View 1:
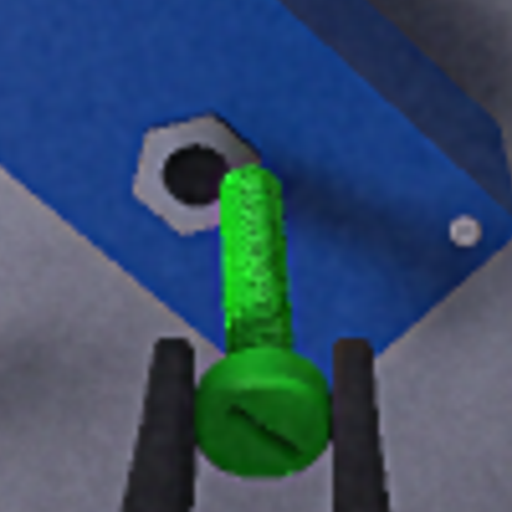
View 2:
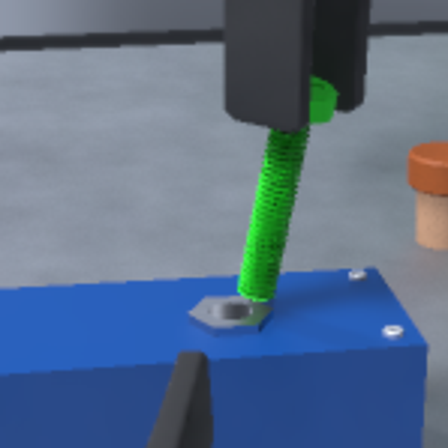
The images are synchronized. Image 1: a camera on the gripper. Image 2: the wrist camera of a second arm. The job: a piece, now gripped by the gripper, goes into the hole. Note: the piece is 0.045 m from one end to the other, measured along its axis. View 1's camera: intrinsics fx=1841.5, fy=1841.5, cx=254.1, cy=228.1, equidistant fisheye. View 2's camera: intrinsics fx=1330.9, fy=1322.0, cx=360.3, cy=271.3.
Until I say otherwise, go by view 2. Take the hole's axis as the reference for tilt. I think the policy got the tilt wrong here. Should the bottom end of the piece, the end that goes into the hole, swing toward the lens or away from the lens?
toward
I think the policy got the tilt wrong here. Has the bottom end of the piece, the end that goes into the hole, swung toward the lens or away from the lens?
away
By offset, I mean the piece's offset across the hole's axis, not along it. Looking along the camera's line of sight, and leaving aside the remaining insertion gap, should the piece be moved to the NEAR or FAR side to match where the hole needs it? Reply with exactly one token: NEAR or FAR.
NEAR
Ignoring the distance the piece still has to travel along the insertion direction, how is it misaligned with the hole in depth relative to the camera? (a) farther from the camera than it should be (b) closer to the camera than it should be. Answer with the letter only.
a
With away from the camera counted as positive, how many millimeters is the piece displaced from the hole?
4.9 mm
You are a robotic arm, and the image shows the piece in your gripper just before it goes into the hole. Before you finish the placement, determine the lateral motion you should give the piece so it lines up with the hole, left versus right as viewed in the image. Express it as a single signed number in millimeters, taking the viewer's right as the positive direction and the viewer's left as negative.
-5.1 mm
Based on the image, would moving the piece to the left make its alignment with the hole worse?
No
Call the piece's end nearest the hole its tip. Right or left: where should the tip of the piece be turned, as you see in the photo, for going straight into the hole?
right
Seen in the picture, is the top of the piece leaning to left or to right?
right
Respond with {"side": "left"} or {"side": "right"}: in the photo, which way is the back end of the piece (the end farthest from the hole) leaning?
{"side": "right"}
